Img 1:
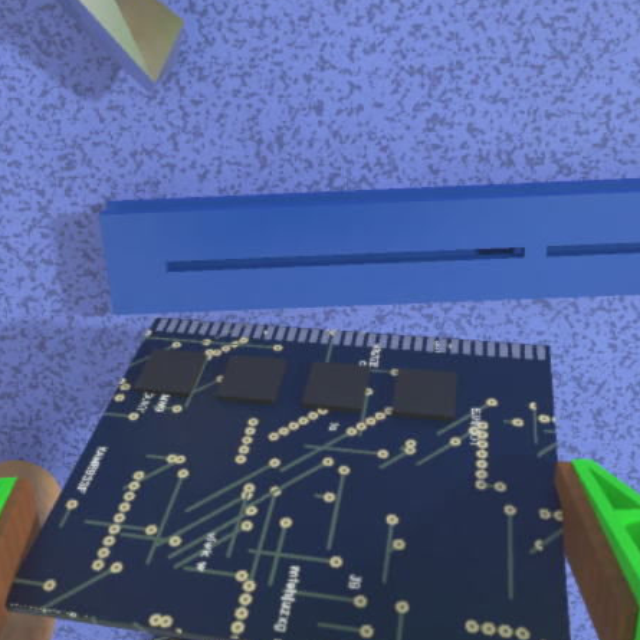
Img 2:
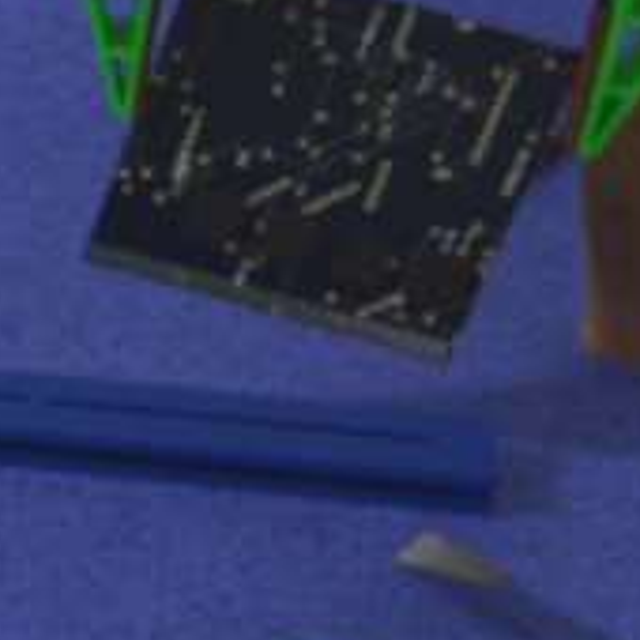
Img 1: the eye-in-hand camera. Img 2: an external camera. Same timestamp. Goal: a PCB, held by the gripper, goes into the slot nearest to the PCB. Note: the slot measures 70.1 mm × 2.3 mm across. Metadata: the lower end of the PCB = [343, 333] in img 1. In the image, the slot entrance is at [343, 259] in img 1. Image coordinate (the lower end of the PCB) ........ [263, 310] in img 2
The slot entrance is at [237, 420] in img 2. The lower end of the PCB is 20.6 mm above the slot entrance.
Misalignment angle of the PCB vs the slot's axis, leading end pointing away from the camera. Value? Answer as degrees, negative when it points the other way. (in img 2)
-12

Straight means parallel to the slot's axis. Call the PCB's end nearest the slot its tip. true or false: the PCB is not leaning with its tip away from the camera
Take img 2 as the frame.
true

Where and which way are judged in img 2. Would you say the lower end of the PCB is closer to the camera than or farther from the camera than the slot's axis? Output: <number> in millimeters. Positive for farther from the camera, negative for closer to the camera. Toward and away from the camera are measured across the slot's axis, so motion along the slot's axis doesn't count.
5.4

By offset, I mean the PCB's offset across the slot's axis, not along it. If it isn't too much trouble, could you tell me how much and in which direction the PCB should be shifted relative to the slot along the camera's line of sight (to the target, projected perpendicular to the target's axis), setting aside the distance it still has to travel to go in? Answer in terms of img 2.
5.4 mm toward the camera

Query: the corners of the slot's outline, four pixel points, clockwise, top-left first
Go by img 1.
[168, 261], [521, 247], [520, 258], [170, 272]

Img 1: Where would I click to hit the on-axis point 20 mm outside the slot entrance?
[348, 304]

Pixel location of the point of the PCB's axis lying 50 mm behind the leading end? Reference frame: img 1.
[284, 579]

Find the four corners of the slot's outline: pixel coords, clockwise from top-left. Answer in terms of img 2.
[52, 398], [426, 436], [427, 442], [51, 404]

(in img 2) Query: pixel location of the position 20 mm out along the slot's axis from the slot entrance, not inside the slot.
[256, 327]

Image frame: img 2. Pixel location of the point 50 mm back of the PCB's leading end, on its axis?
[370, 50]

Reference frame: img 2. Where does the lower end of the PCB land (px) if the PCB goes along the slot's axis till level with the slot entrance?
[243, 406]

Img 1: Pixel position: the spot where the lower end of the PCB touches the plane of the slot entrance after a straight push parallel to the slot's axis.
[339, 284]

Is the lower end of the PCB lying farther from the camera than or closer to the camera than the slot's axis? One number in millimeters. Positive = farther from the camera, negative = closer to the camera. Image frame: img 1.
5.2

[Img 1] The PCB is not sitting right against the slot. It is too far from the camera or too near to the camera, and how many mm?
Too far from the camera, by 5.2 mm.
